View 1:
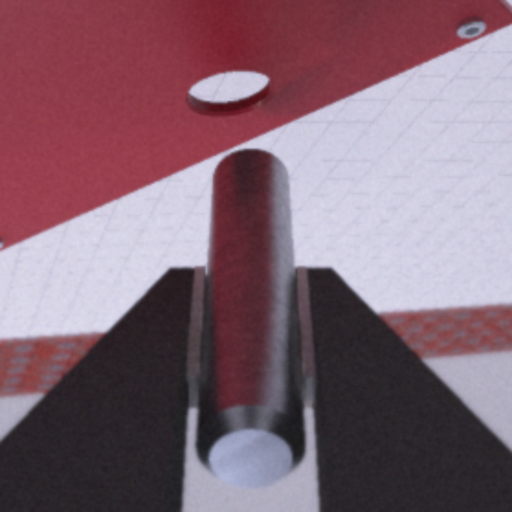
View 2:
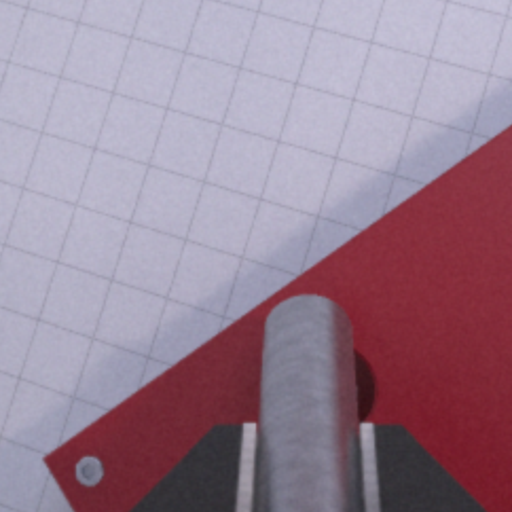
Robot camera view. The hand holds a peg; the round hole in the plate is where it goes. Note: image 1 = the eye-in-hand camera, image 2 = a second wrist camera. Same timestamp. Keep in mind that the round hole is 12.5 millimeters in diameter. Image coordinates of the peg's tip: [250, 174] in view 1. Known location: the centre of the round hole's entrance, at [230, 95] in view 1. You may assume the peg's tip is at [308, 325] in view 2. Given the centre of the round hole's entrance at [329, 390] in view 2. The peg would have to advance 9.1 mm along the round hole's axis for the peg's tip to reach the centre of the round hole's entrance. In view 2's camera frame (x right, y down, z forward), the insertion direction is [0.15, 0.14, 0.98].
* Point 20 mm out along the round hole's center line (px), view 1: [250, 222]
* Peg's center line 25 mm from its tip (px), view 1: [250, 287]
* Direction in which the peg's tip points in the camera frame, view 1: [0.00, -0.41, 0.91]
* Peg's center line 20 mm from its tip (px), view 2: [308, 425]
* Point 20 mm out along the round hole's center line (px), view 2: [308, 407]
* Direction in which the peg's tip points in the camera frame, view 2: [0.00, -0.41, 0.91]
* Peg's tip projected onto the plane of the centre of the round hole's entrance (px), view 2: [317, 322]
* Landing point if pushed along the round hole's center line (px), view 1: [242, 121]
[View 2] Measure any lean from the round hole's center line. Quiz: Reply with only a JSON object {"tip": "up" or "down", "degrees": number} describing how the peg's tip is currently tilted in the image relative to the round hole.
{"tip": "up", "degrees": 32}
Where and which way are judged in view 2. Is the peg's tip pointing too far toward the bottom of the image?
No
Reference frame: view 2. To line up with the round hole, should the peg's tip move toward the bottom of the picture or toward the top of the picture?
Down
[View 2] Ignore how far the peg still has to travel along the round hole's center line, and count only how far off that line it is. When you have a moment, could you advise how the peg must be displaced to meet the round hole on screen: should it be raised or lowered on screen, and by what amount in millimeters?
Lowered, 9.3 mm
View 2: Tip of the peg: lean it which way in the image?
Right
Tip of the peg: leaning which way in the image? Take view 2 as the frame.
Left
